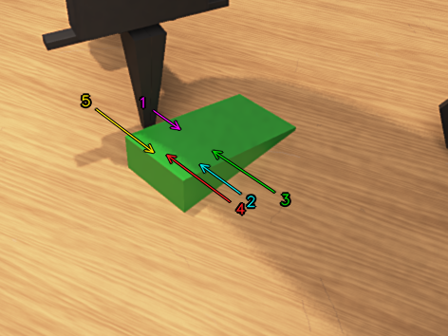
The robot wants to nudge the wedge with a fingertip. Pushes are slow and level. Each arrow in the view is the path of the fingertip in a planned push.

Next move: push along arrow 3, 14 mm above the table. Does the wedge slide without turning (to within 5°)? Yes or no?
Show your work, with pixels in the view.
The push goes from [274, 191] to [213, 151].
In the view, it goes mostly left.
The center of mass is at [199, 148]. Projected to the push's height, it's at [199, 143].
The push's line passes through the center of mass.
Pushing left, through the center of mass, slides it with almost no turn.
Answer: Yes
